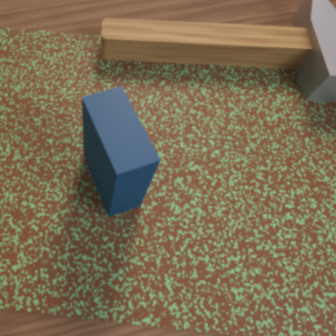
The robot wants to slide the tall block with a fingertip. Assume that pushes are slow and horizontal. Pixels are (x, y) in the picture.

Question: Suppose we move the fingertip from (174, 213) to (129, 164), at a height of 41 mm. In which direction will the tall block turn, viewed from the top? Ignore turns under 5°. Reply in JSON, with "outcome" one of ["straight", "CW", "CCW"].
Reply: {"outcome": "straight"}
